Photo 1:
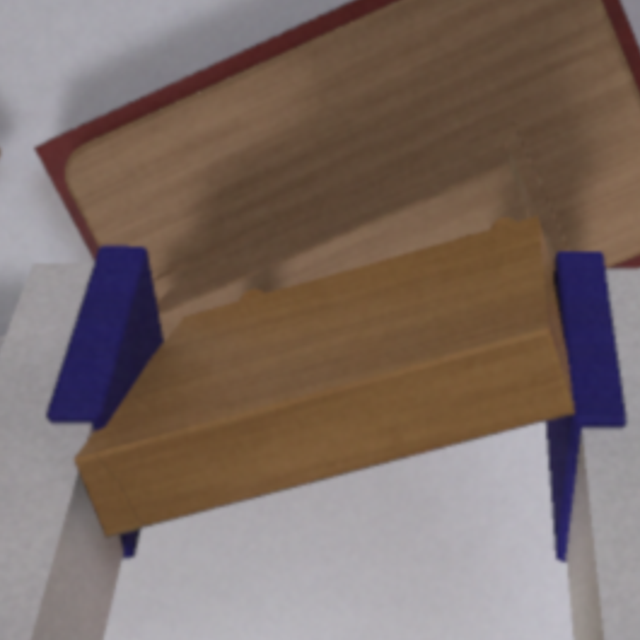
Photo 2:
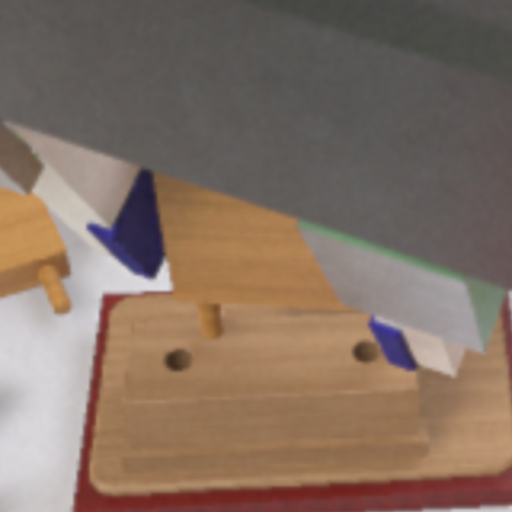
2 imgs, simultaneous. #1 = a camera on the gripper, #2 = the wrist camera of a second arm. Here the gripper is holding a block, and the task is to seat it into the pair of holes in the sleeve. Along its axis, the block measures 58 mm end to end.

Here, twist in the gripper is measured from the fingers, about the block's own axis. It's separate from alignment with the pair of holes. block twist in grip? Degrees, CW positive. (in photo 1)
-18°

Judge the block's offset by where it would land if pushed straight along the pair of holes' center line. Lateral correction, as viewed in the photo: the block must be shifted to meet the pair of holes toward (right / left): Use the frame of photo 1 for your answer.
Left

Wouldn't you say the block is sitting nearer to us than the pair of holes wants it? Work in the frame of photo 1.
Yes

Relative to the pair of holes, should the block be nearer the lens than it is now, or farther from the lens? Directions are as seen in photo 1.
Farther

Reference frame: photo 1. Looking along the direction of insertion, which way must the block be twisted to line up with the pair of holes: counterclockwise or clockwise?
counterclockwise
